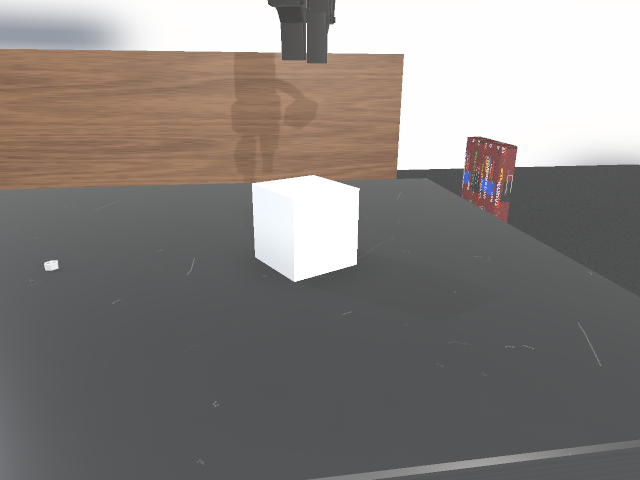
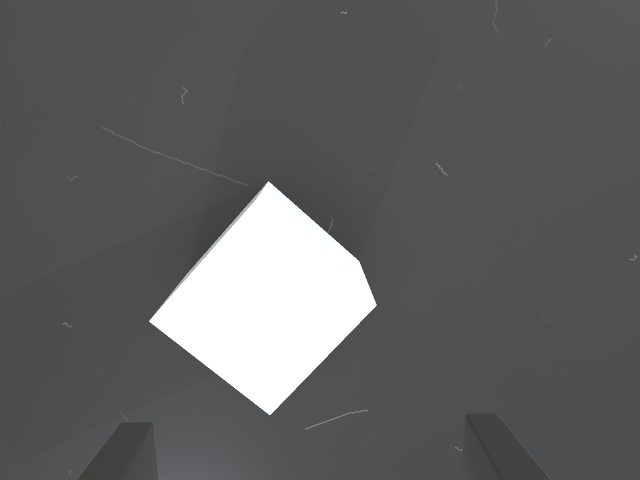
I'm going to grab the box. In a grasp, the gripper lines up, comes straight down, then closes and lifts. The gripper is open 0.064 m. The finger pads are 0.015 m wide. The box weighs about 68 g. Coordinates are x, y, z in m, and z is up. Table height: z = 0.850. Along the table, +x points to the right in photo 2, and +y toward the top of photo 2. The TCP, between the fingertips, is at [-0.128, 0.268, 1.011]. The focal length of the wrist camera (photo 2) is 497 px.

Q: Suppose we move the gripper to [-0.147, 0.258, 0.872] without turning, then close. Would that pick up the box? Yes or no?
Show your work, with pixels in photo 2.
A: Open fingertips: [204, 286] and [336, 284]
Their height above the table: 0.022 m
Way in: a finger hits the box at [182, 339].
Answer: No
